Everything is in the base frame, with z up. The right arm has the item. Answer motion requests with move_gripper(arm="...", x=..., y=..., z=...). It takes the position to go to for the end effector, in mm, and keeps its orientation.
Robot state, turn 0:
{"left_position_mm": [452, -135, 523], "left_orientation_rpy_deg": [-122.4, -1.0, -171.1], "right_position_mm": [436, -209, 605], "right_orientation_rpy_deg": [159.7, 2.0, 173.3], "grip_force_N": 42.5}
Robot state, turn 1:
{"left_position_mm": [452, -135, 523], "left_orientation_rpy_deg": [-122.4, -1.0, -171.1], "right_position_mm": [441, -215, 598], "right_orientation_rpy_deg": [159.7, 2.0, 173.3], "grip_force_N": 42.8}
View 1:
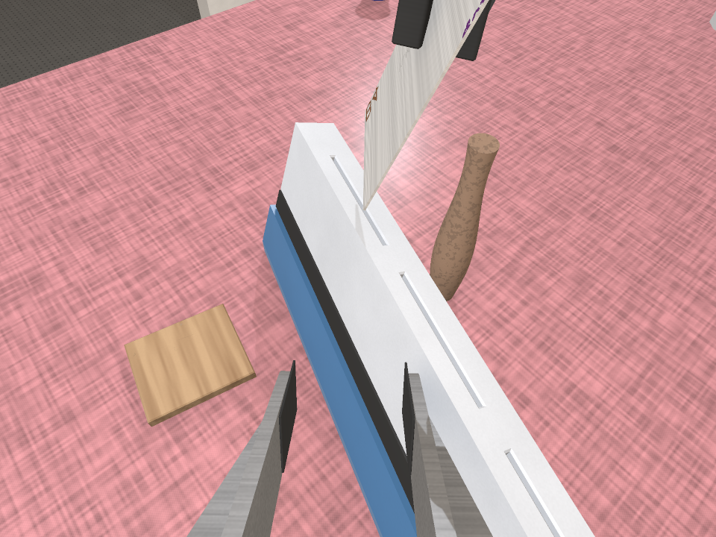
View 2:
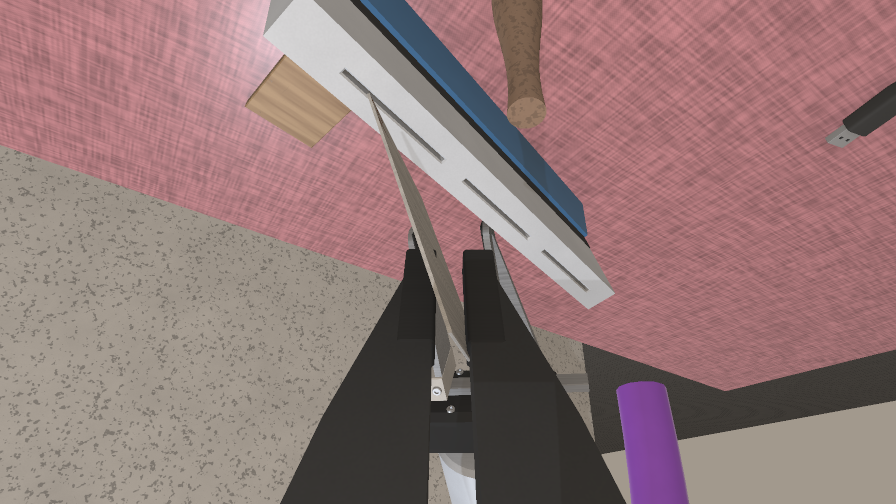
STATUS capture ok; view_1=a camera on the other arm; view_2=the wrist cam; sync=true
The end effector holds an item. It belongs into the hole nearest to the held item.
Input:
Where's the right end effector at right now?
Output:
[441, -215, 598]

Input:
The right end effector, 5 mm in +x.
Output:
move_gripper(arm="right", x=446, y=-215, z=598)
